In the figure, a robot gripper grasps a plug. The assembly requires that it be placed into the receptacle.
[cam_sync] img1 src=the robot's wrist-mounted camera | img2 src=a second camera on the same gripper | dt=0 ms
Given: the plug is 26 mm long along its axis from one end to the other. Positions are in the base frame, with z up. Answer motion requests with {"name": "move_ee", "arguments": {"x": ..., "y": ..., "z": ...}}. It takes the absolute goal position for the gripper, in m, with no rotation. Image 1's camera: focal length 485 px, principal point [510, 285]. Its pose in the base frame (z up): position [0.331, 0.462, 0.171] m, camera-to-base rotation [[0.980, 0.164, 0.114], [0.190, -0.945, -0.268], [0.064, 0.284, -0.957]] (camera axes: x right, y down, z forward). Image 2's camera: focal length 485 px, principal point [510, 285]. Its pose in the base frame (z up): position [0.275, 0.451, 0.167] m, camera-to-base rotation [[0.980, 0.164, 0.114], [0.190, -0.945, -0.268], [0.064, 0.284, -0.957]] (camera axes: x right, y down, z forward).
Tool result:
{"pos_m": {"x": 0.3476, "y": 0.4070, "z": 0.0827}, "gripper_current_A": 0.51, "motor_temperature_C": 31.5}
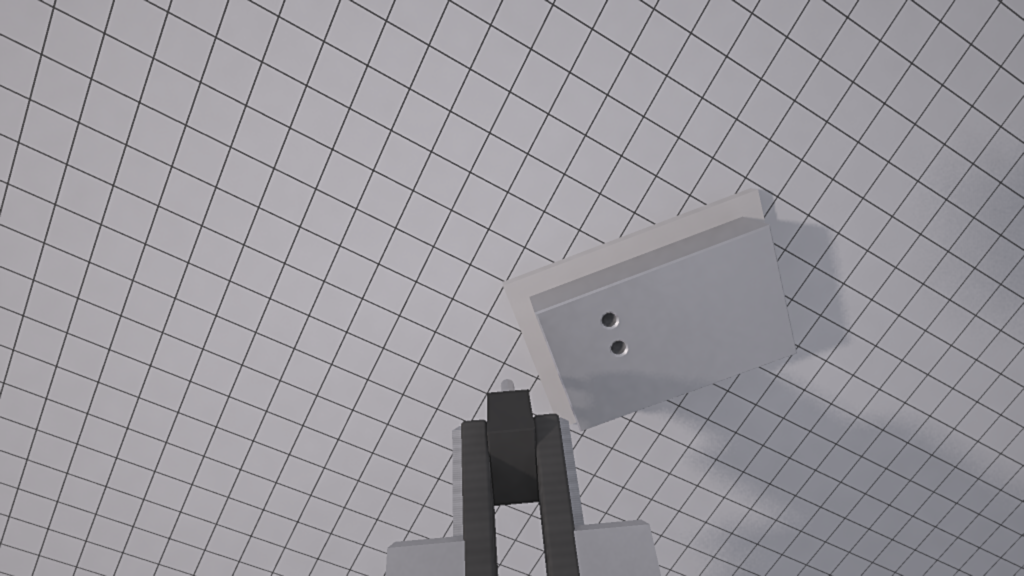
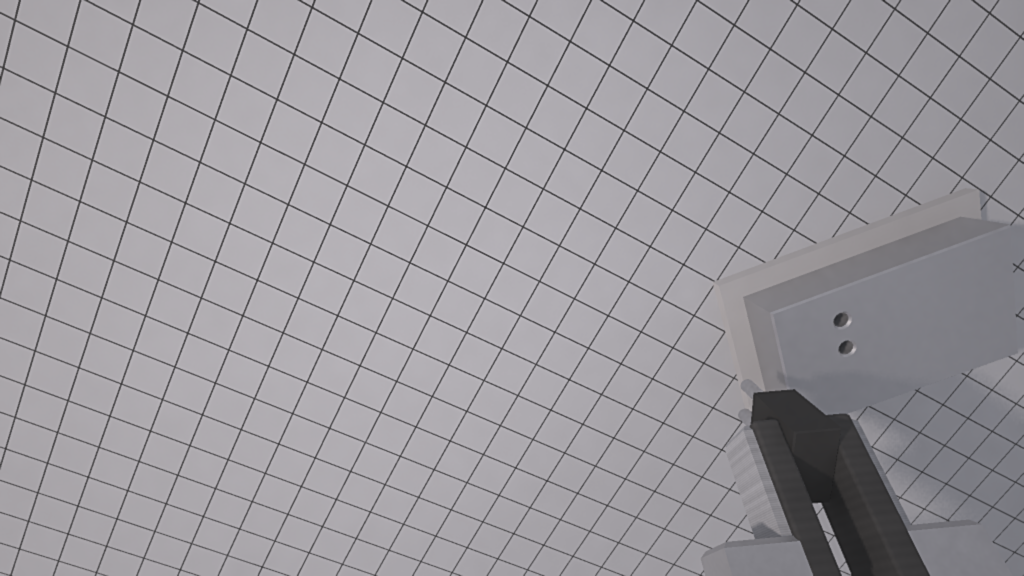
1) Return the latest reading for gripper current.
0.51 A

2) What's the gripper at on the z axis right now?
0.0827
